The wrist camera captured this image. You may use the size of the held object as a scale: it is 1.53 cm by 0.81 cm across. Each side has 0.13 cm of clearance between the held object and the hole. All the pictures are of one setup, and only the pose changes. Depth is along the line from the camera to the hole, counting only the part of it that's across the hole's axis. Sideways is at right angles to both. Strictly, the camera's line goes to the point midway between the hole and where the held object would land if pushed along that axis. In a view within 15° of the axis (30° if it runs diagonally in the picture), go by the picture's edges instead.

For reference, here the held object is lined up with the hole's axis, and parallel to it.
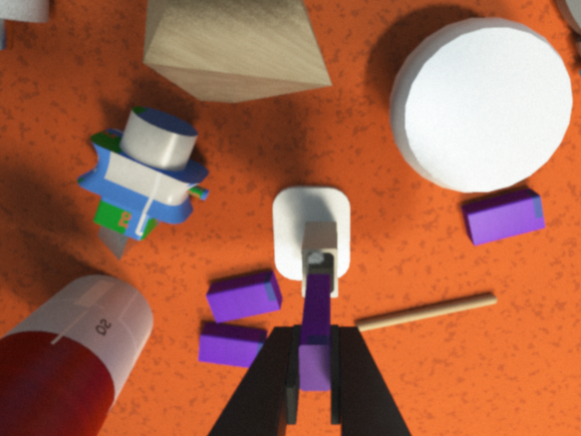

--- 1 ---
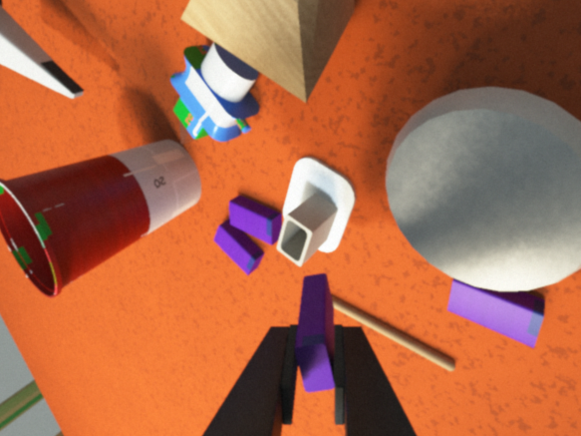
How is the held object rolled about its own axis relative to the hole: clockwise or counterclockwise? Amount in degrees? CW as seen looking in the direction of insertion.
Counterclockwise, 30°

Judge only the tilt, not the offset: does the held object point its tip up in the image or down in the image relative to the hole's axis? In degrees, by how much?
Up, 22°

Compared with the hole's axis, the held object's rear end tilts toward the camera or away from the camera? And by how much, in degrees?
Toward, 24°

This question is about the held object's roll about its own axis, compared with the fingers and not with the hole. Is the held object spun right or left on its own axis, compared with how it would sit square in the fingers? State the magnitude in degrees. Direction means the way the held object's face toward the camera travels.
Left, 10°
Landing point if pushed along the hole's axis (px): (343,265)
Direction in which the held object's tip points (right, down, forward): [0.00, -0.27, 0.96]

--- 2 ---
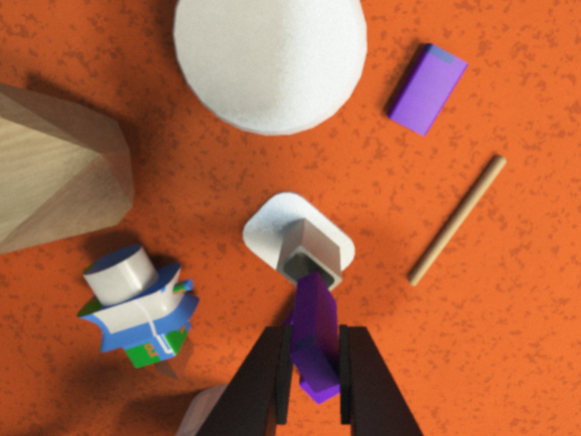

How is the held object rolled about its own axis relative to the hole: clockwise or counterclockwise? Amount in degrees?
Clockwise, 20°

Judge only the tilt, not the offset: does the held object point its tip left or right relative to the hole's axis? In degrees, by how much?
Left, 1°

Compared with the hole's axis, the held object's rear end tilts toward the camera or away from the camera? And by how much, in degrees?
Away, 1°

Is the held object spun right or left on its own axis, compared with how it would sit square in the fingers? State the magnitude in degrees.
Left, 26°
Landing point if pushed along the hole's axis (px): (317,280)
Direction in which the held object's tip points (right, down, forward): [-0.02, -0.29, 0.96]

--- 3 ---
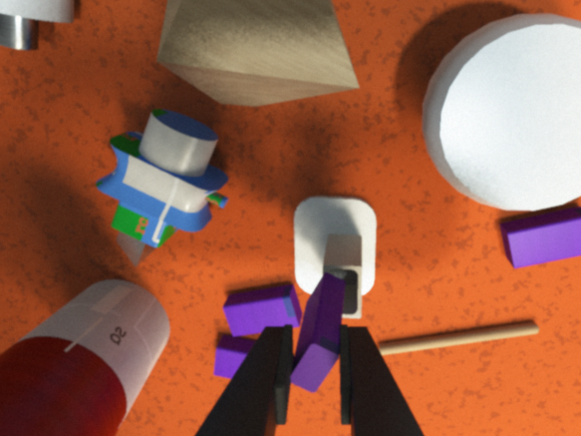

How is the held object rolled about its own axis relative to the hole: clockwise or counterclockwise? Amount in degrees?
Clockwise, 27°

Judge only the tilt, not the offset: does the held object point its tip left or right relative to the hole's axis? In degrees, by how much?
Right, 1°

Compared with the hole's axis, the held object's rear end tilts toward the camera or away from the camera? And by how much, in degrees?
Away, 2°

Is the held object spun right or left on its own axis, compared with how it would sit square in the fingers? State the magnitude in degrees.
Right, 27°
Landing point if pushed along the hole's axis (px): (325,290)
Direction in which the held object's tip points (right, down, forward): [0.10, -0.28, 0.95]

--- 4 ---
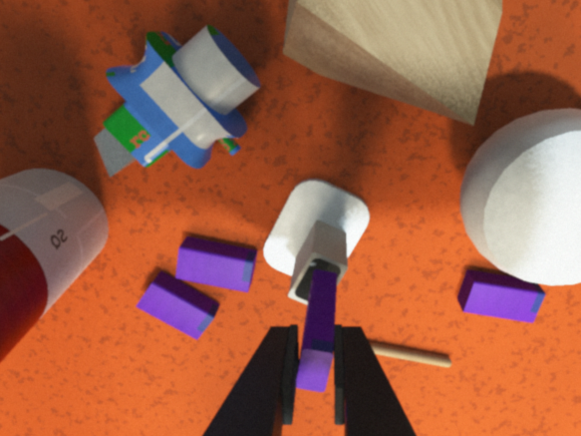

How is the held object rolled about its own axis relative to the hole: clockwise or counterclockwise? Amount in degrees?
Counterclockwise, 17°

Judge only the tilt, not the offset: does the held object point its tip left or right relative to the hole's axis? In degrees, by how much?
Right, 1°

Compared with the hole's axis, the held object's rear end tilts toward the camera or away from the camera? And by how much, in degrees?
Away, 3°

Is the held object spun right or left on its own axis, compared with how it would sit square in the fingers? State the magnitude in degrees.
Right, 10°
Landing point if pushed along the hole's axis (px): (322,285)
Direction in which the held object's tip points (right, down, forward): [0.05, -0.36, 0.93]

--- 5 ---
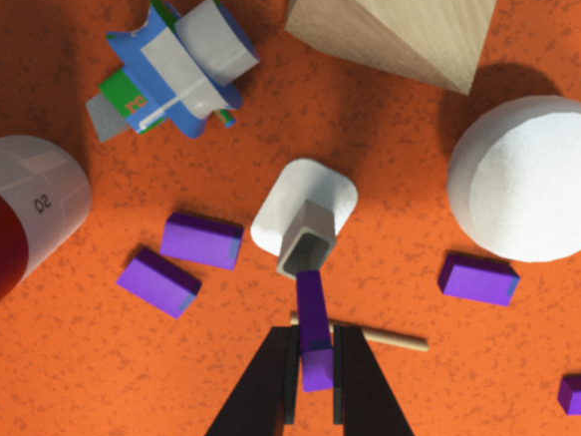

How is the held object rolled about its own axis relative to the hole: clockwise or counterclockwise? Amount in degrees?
Counterclockwise, 30°

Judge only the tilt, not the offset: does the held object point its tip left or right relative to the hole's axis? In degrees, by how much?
Left, 8°

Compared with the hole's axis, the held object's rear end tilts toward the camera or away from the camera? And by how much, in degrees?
Away, 5°

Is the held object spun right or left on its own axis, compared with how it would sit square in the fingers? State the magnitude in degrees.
Right, 1°
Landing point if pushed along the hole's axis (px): (308,277)
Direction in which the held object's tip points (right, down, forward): [-0.15, -0.37, 0.91]

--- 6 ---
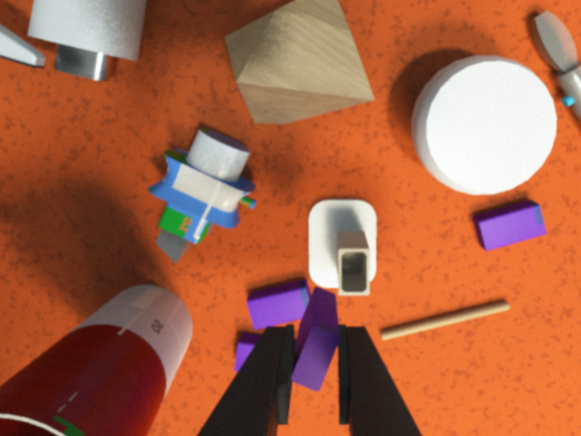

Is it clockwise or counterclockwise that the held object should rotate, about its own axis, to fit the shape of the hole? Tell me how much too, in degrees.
Counterclockwise, 23°

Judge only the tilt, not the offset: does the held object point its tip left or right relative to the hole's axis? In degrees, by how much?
Left, 1°

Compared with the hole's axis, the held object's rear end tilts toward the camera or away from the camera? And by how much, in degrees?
Toward, 9°

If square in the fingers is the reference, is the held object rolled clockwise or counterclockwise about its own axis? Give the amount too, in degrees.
Clockwise, 23°
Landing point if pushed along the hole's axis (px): (319,271)
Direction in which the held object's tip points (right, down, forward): [-0.02, 0.05, 1.00]

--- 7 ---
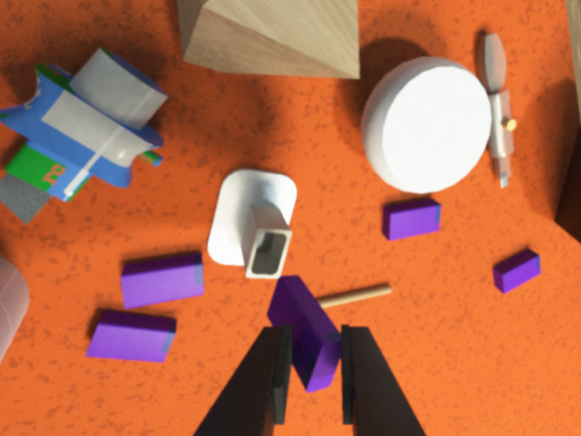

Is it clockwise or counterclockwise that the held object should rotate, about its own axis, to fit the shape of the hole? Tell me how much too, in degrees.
Counterclockwise, 2°

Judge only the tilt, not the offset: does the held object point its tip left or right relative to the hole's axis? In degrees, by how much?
Left, 10°

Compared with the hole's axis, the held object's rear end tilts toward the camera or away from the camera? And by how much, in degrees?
Away, 7°

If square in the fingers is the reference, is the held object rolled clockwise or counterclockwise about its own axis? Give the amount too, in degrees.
Clockwise, 21°
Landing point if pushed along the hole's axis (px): (271,260)
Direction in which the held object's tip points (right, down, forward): [-0.51, -0.30, 0.80]
